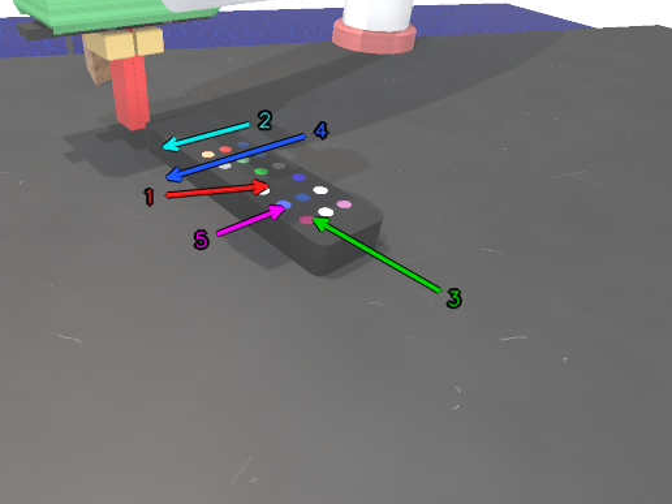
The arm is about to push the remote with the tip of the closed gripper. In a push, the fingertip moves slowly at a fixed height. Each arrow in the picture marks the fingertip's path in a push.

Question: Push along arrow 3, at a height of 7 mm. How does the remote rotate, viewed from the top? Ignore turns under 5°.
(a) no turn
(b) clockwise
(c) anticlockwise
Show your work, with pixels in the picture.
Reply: The push goes from (438, 290) to (315, 220).
In the picture, it goes mostly left.
The center of mass is at (247, 177).
The push's line passes through the center of mass.
Pushing left, through the center of mass, slides it with almost no turn.
Answer: a
